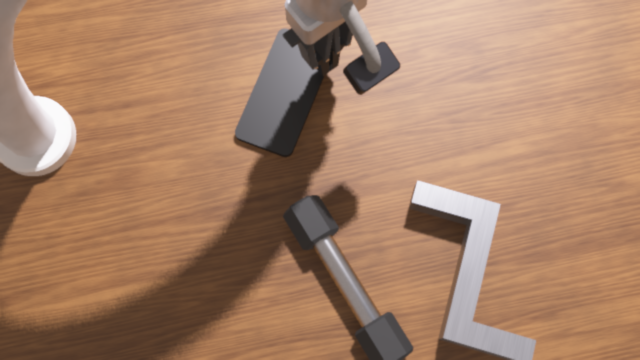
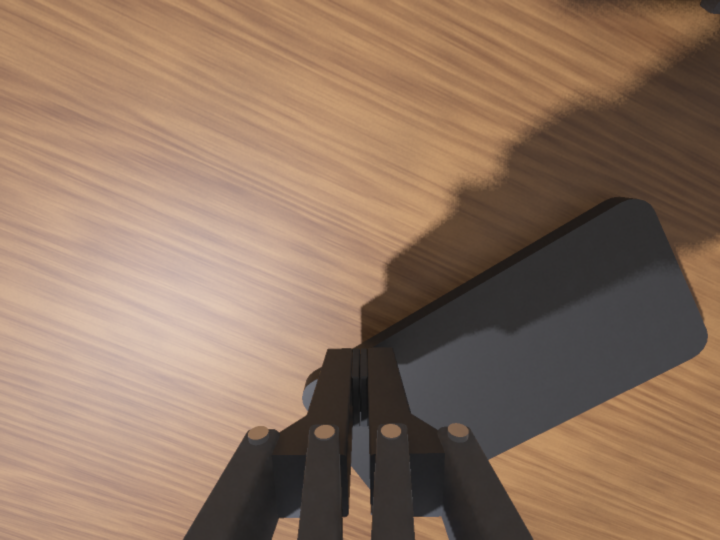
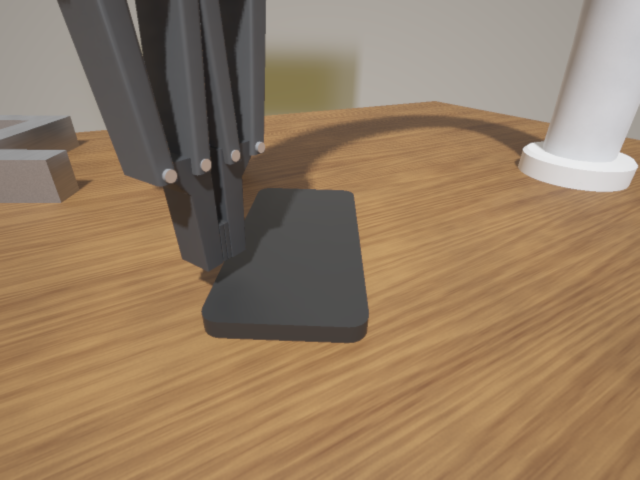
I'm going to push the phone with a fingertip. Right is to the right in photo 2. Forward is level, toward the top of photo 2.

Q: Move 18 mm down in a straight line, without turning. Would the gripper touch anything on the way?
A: Yes
